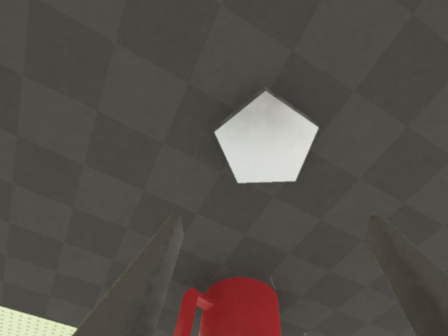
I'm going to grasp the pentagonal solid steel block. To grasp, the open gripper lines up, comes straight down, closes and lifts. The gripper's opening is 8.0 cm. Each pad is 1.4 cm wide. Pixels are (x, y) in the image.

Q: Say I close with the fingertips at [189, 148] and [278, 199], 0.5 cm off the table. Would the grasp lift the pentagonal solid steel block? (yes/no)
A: no
